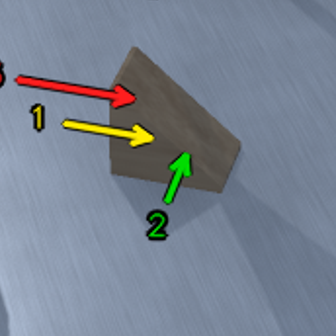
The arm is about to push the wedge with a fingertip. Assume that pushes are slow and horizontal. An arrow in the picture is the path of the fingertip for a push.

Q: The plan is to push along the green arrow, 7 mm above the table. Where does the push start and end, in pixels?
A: From [167, 200] to [185, 156]

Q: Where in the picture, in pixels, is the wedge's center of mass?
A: [160, 129]

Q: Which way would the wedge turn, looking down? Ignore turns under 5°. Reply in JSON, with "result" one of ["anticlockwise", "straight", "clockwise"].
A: {"result": "anticlockwise"}
